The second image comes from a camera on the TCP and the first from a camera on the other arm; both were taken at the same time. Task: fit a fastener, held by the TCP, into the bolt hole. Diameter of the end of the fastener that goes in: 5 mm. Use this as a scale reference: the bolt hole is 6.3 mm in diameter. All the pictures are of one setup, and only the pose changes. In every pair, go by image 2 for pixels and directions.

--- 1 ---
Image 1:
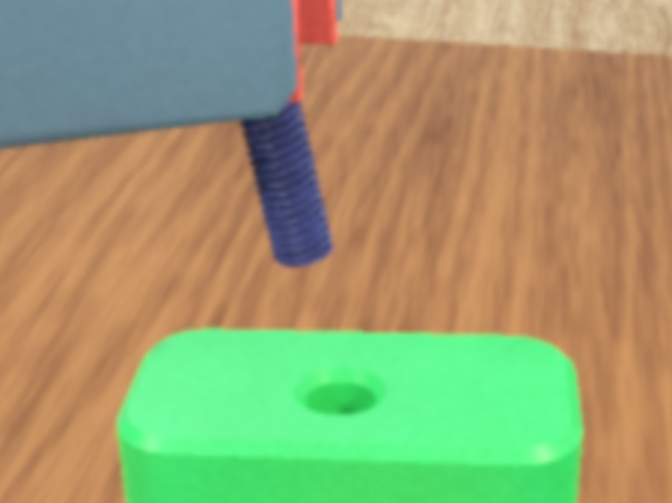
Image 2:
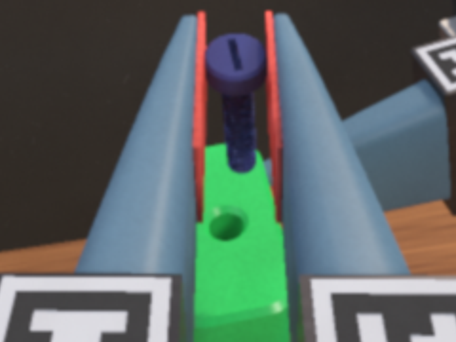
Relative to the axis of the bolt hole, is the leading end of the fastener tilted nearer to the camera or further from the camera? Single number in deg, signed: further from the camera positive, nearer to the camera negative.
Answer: 10
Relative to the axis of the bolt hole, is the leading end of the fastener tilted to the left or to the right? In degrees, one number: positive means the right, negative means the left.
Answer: -3
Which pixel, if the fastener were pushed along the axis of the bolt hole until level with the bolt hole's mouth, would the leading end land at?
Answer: (251, 227)

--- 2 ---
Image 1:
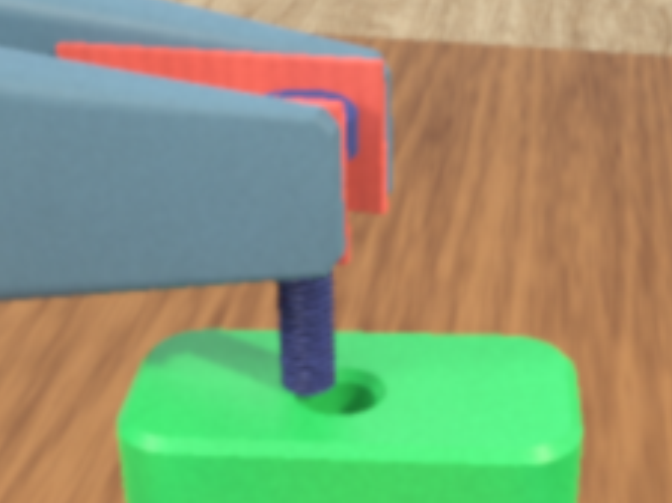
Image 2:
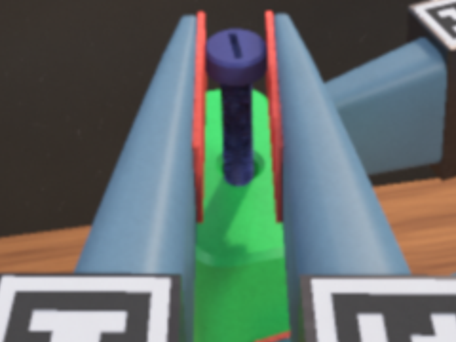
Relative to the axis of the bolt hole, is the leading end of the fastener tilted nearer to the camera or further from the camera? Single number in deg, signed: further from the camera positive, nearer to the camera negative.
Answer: 0
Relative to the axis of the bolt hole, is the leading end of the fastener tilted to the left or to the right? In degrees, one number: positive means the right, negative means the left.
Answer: 0
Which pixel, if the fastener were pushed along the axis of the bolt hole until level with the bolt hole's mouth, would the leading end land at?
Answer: (238, 177)

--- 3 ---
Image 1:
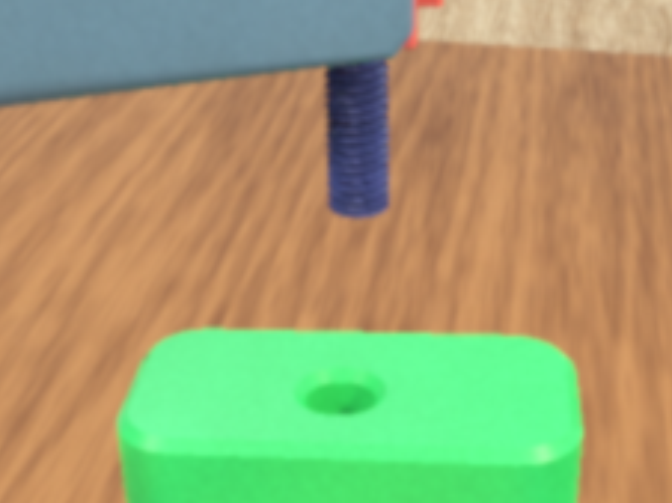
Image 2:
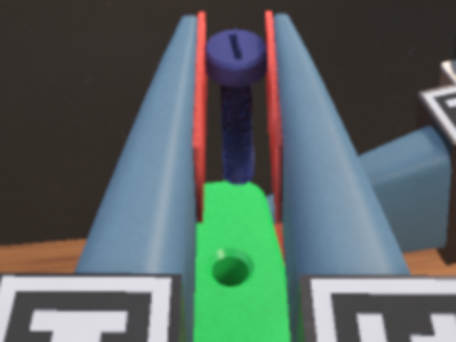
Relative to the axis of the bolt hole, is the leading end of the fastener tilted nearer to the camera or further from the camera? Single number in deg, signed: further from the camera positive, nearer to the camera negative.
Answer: 0
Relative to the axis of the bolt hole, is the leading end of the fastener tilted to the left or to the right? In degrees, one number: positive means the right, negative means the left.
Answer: 0
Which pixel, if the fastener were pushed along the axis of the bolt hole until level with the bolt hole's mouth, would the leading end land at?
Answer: (240, 255)

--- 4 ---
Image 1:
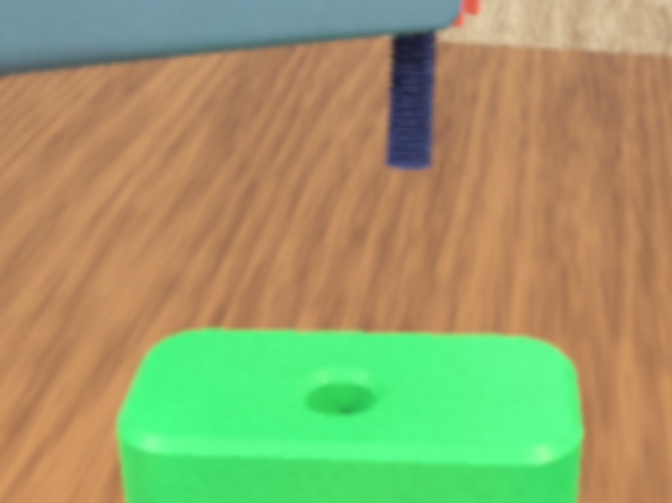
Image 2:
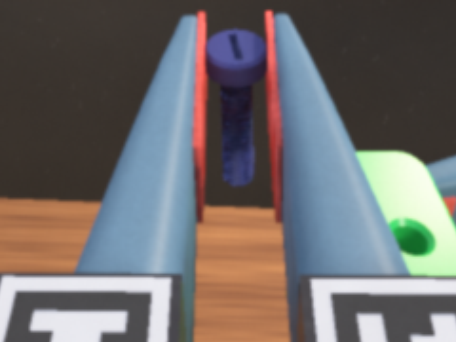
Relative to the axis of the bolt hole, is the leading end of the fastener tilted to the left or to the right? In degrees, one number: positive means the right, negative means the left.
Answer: 9
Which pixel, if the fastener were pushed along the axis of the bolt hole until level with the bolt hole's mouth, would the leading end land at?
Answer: (230, 215)

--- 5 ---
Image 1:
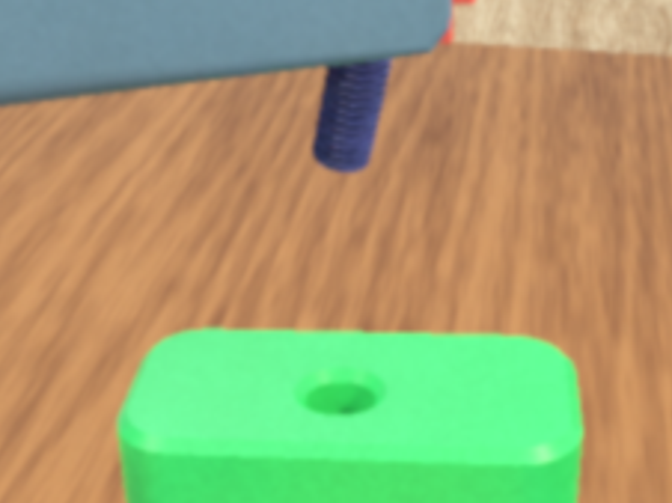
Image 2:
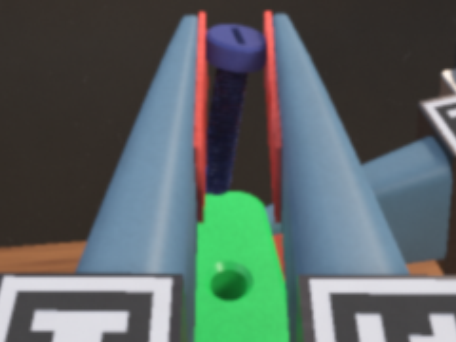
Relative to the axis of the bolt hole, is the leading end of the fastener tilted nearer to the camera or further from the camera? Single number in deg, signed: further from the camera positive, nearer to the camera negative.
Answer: -14
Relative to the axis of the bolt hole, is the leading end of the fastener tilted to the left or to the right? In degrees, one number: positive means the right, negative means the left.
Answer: -10
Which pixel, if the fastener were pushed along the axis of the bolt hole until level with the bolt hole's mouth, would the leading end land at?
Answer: (217, 280)
